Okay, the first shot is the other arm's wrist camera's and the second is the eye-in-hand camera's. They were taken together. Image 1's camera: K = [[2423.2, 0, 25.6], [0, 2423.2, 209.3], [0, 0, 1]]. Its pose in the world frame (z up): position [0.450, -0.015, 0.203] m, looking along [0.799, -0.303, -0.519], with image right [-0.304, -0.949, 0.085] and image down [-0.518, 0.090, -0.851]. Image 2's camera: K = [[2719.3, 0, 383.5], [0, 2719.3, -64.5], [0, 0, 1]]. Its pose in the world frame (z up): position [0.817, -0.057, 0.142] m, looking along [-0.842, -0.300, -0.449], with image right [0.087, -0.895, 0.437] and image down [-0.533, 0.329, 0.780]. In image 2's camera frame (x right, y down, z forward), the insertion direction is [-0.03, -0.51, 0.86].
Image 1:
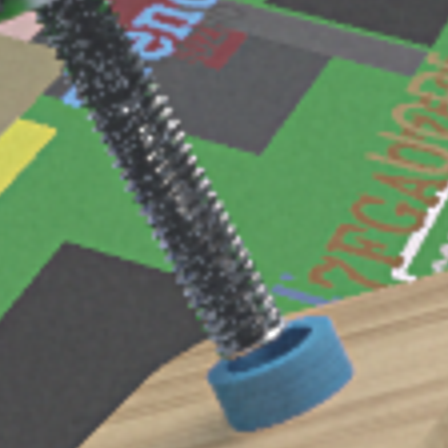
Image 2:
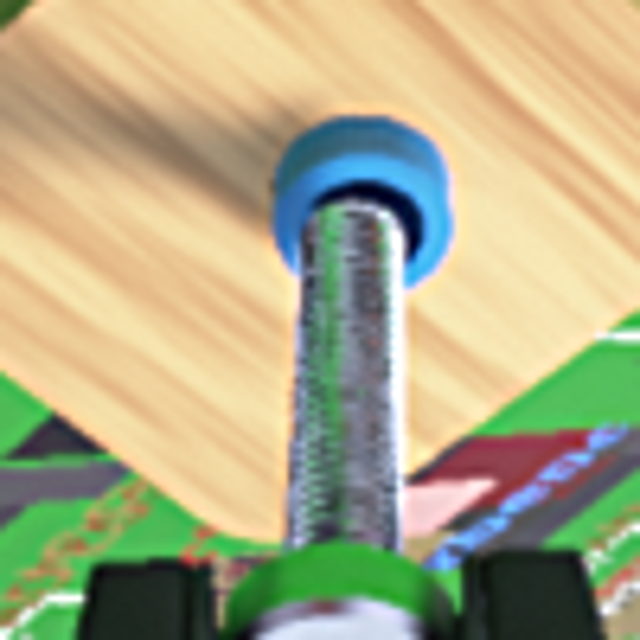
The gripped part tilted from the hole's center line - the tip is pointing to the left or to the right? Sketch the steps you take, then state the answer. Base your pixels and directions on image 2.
Tip at [351, 240]
30 mm back along its center line: [343, 514]
If it were straight, that would be at [361, 516]
The difference has a component of 17.2 px to the left
At about 15.12 px/mm, that's 17.2 / 15.12 = 1.1 mm
Its tail end leans asin(1.1 / 30) = 2° that way, so its tip points to the right
=> Right

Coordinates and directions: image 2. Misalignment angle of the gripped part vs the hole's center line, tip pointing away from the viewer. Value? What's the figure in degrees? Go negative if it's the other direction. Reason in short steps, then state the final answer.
If it were straight, the gripped part would be seen about 37° from end-on
It's seen about 37° from end-on
Its tail end leans 37 - 37 = 0°
=> 0

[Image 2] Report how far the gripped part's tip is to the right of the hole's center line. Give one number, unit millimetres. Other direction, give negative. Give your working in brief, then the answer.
Tip at [351, 240], hole at [363, 230]
Gap along the axis ≈ 1.5 mm
Pushed straight in, it lands at [351, 228]
Its miss has a component of 12.3 px to the left
Scale that way ≈ 13.14 px/mm
Offset = 12.3 / 13.14 = 0.9 mm
=> -0.9

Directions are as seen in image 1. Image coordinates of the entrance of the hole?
[268, 349]

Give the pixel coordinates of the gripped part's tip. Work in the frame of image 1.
[253, 340]

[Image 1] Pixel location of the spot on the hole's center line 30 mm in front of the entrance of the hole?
[137, 85]

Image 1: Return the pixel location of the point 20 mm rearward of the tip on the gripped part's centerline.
[159, 169]

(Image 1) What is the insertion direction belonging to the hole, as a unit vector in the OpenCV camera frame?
[0.45, 0.88, 0.17]

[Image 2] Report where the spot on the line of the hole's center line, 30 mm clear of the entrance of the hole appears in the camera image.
[374, 502]

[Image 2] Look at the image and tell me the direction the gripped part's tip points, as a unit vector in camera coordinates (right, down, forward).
[0.01, -0.51, 0.86]

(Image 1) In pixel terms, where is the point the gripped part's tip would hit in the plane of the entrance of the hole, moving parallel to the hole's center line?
[259, 353]
